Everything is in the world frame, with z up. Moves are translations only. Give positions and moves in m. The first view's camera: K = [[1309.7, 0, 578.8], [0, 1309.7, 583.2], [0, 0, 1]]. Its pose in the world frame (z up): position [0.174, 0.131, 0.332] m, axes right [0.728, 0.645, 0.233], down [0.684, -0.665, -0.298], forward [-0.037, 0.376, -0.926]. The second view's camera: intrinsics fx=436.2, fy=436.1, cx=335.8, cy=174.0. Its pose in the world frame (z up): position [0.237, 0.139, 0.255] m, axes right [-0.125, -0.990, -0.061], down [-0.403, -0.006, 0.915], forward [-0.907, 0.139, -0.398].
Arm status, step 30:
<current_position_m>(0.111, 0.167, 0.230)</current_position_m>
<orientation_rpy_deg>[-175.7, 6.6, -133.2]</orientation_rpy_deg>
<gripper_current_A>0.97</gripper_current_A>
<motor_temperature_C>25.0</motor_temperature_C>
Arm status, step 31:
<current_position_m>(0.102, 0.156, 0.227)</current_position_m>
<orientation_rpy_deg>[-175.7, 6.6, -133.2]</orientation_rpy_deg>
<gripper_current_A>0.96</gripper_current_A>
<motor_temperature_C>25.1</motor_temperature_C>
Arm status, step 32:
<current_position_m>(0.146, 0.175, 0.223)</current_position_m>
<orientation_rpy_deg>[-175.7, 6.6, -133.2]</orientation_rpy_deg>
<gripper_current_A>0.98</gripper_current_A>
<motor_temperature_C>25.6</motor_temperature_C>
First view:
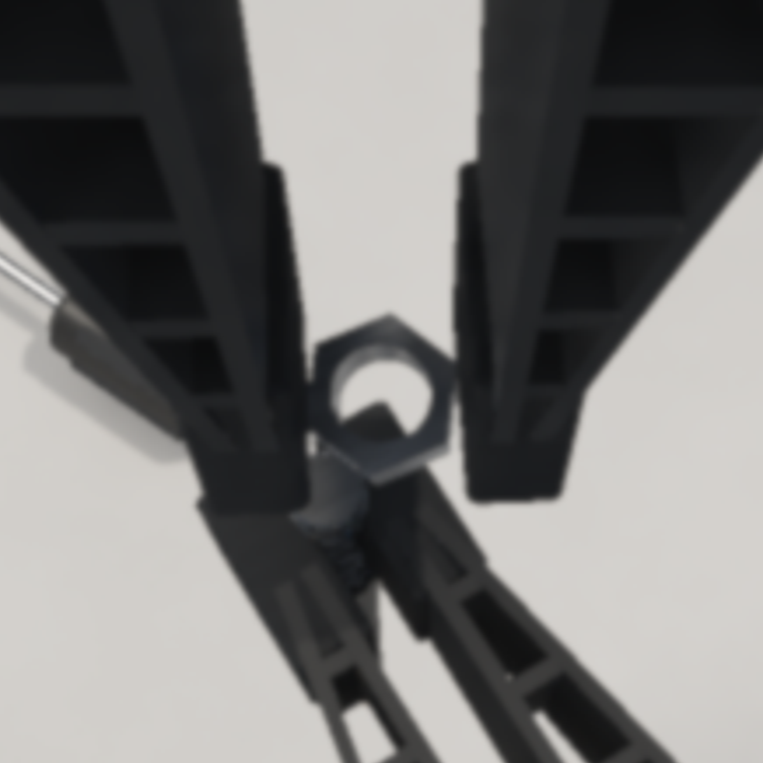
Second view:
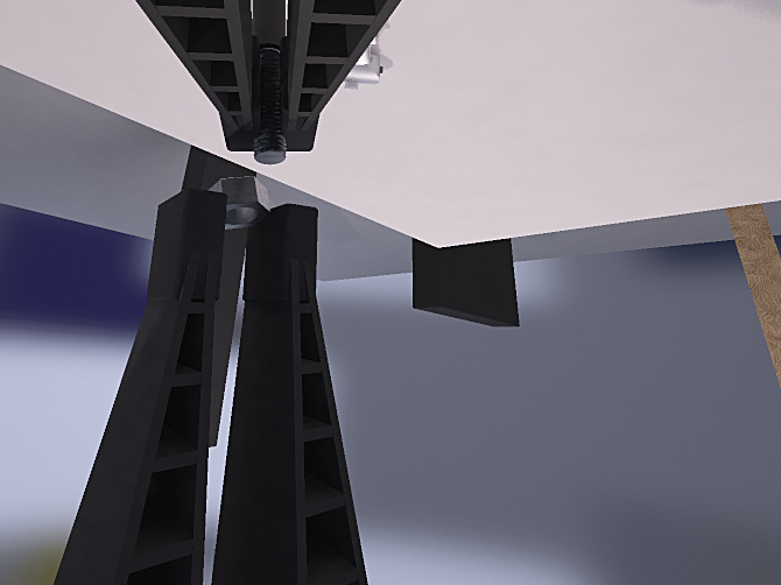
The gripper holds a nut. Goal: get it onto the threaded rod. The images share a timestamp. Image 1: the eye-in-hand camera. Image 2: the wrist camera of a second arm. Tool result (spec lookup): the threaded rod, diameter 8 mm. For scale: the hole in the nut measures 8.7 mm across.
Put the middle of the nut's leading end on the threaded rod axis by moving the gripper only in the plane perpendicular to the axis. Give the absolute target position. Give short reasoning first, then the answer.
Now at (0.146, 0.175, 0.223)
Move by (0.000, -0.008, -0.001)
x: 0.146 + 0.000 = 0.146
y: 0.175 - 0.008 = 0.167
z: 0.223 - 0.001 = 0.222
Final answer: (0.146, 0.167, 0.222)
